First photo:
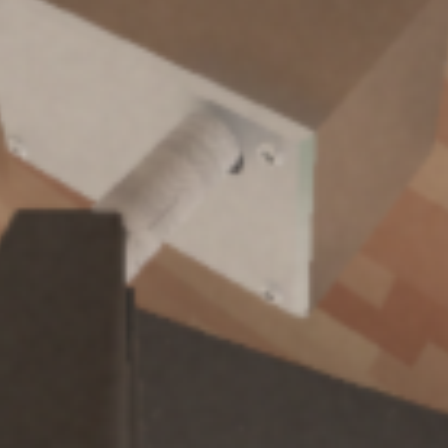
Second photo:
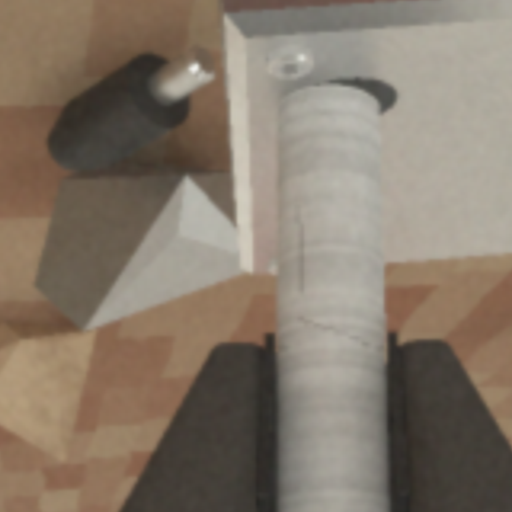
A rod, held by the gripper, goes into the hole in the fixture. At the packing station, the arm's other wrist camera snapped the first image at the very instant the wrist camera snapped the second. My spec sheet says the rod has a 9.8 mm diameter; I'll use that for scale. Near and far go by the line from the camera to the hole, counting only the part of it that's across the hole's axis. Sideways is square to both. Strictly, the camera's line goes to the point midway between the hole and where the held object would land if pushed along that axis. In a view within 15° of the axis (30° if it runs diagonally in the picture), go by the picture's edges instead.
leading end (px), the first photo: [209, 140]
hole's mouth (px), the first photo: [214, 147]
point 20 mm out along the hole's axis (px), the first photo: [124, 241]
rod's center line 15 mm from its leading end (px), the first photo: [146, 206]
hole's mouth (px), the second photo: [346, 102]
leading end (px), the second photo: [328, 110]
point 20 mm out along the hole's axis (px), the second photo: [368, 300]
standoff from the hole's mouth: 0.6 mm
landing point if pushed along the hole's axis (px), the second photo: [327, 104]
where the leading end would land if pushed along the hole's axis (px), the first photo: [211, 138]

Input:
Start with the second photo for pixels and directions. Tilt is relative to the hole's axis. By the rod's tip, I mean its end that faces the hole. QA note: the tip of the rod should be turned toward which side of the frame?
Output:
Left

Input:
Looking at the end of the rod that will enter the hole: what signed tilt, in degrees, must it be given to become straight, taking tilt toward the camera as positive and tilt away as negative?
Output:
3°

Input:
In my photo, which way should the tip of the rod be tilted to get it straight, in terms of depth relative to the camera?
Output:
Toward the camera

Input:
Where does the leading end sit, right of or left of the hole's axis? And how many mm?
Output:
left, 1.8 mm

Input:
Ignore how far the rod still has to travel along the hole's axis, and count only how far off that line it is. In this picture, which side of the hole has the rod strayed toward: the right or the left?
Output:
It has strayed toward the left.

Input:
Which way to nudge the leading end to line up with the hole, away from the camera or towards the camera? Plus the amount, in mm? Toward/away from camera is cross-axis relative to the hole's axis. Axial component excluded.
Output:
towards, 0.1 mm
